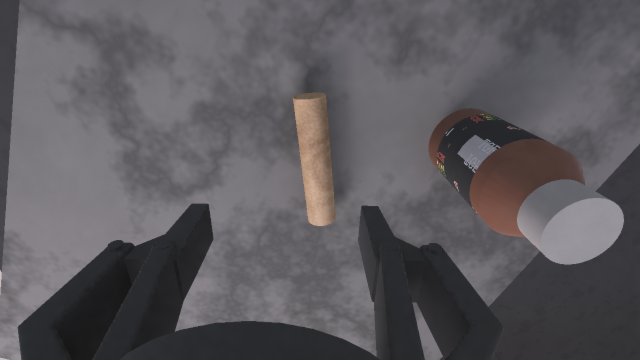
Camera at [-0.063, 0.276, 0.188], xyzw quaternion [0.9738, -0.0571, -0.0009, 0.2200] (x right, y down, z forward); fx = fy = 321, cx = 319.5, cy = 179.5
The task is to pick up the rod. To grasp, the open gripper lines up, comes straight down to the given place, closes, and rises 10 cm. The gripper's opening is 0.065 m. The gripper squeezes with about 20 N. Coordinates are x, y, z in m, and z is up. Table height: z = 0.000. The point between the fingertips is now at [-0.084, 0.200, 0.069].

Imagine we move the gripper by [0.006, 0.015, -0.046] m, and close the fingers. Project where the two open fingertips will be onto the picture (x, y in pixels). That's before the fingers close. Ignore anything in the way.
[239, 151] and [358, 153]

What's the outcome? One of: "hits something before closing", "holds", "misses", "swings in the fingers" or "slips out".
misses

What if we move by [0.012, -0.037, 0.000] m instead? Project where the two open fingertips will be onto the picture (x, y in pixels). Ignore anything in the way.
[255, 282] and [388, 283]

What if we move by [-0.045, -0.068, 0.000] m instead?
[161, 338] and [283, 338]

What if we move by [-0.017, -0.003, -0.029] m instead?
[195, 200] and [320, 201]

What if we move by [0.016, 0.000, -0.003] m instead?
[249, 214] and [394, 216]

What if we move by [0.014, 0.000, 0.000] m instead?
[242, 218] and [390, 220]

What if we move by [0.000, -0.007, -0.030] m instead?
[230, 201] and [352, 203]

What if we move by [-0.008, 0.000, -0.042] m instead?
[218, 182] and [335, 184]

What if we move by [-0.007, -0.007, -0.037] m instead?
[220, 196] and [338, 198]
